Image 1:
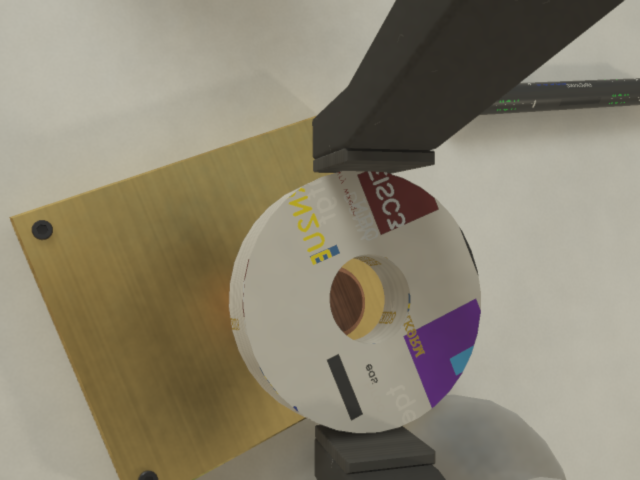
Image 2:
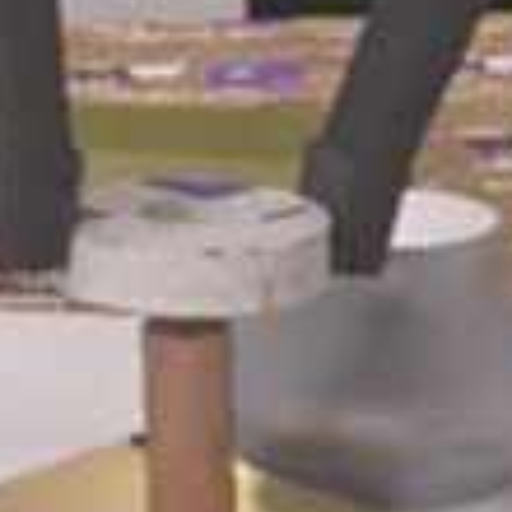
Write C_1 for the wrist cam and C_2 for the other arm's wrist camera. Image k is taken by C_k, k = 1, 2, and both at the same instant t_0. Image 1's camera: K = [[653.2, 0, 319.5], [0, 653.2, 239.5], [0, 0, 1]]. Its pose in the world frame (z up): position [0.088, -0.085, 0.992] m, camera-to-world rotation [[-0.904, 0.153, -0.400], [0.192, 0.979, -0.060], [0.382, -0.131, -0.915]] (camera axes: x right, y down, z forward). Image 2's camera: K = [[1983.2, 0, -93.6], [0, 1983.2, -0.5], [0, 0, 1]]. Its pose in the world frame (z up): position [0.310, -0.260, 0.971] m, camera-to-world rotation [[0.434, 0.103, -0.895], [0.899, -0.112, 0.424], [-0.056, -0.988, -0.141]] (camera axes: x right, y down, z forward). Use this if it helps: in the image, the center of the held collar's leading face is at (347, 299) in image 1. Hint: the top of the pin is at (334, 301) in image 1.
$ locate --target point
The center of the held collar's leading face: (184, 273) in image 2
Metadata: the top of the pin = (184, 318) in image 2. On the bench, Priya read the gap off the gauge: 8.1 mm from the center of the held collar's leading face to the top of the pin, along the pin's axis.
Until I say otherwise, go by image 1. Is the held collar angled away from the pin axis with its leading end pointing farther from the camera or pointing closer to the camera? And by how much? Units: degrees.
1° farther
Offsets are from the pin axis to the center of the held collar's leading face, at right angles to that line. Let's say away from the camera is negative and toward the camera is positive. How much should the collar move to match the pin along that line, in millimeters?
-0.7 mm
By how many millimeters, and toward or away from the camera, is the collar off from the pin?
0.7 mm toward the camera.
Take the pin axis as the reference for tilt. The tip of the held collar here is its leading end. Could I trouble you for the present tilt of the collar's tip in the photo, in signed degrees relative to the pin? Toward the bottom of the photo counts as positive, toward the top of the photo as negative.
-2°
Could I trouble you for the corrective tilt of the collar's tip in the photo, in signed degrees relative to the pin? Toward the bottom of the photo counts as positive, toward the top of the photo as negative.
+2°
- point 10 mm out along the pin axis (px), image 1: (355, 299)
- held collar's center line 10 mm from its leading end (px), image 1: (369, 298)
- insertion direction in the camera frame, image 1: [-0.38, 0.13, 0.91]
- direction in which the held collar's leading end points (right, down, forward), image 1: [-0.36, 0.09, 0.93]
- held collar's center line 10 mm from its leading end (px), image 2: (184, 216)
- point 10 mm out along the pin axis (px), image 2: (182, 261)
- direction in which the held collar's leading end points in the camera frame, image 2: [0.01, 0.99, 0.15]
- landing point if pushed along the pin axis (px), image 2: (185, 319)
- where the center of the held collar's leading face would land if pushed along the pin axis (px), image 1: (331, 300)
